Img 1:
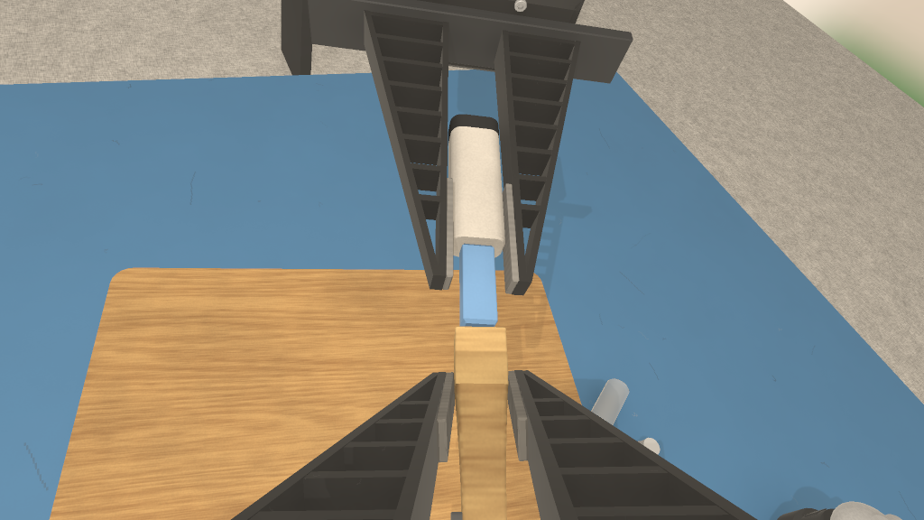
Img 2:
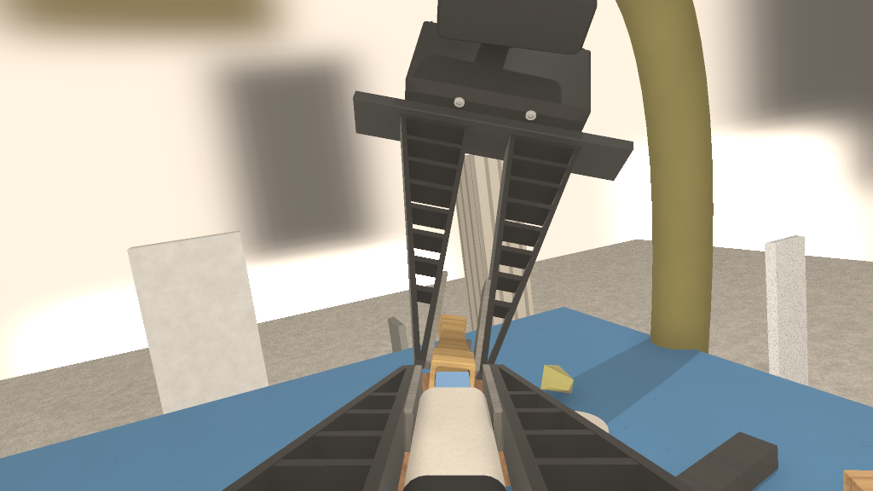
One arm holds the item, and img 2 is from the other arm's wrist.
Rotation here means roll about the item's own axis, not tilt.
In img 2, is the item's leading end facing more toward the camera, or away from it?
Toward

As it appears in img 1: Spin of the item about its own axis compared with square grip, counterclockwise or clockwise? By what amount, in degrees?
Clockwise, 5°
